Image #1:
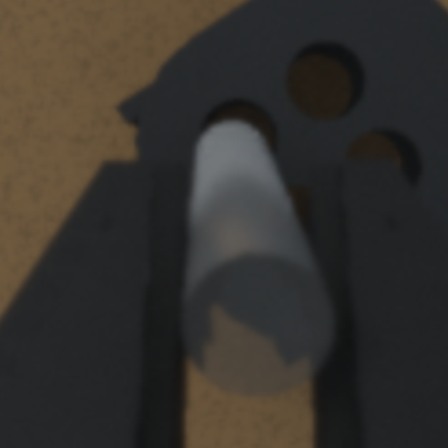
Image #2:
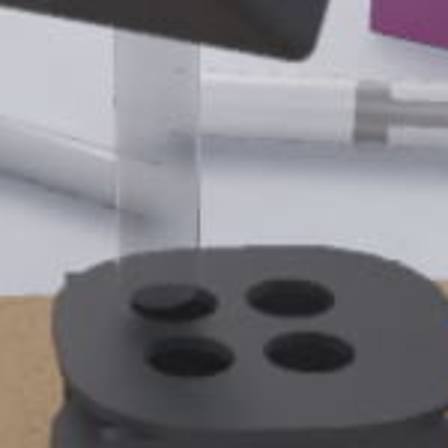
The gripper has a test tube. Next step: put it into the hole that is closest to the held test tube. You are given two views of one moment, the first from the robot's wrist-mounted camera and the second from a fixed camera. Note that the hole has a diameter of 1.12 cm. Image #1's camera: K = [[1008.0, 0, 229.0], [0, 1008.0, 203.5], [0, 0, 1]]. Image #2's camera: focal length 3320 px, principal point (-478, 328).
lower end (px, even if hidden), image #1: (232, 157)
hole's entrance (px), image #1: (238, 138)
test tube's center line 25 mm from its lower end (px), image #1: (237, 192)
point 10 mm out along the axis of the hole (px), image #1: (237, 137)
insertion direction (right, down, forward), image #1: [0.02, -0.05, 1.00]
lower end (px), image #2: (158, 286)
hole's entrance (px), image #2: (173, 302)
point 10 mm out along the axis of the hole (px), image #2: (175, 232)
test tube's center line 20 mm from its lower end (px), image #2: (157, 155)
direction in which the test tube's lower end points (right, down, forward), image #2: [0.12, 0.80, 0.58]
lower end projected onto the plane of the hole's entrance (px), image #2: (158, 309)
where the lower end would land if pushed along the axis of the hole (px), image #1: (232, 157)
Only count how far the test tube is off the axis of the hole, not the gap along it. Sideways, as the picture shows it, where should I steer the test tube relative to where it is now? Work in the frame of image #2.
Further right
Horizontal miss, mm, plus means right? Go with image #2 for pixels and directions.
-1.9 mm
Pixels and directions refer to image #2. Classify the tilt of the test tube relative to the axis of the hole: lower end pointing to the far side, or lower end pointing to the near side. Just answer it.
far side
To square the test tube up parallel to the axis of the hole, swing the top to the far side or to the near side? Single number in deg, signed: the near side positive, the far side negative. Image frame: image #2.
-9
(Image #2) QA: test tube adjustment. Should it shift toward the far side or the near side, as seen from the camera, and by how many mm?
Far side, 2.1 mm
